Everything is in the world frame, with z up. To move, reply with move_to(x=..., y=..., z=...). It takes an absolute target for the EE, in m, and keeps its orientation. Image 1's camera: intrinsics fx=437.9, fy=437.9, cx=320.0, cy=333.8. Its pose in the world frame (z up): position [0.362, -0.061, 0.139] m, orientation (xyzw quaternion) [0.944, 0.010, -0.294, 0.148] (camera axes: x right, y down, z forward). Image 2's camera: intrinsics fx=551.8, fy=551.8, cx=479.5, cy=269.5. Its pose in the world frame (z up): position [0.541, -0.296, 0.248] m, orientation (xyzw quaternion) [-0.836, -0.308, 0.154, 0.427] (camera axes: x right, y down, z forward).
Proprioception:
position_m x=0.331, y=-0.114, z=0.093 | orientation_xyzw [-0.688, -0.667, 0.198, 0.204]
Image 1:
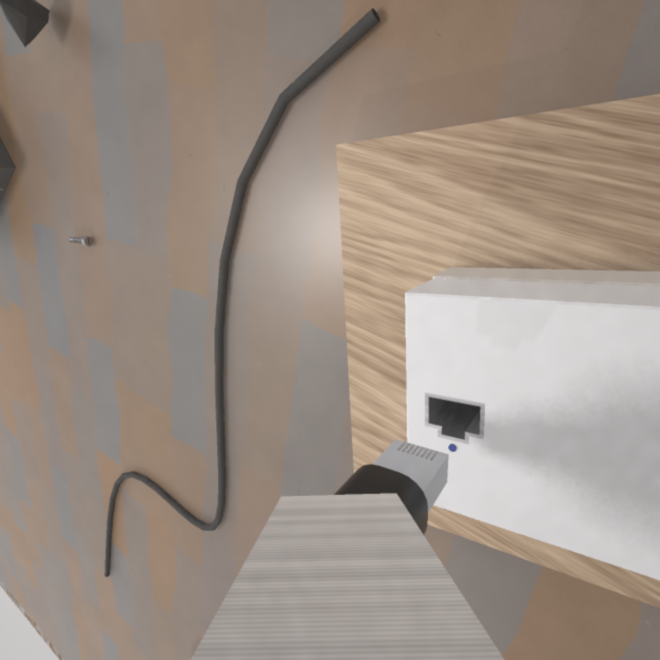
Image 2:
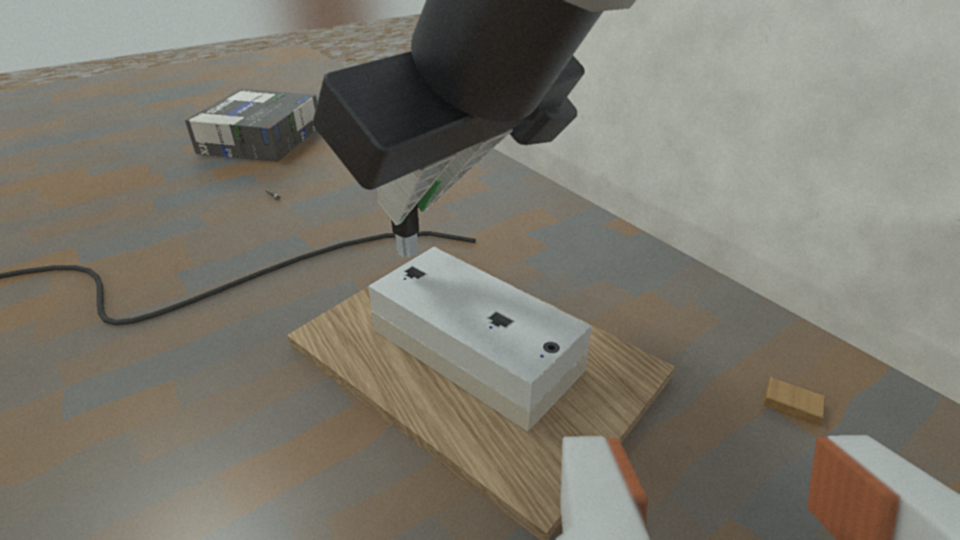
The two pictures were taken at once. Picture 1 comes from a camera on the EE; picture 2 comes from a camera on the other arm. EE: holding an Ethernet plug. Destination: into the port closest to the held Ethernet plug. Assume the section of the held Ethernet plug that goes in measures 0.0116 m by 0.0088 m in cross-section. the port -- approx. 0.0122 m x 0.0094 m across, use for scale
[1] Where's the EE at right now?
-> x=0.331, y=-0.114, z=0.093
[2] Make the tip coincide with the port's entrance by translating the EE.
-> move_to(x=0.333, y=-0.111, z=0.077)
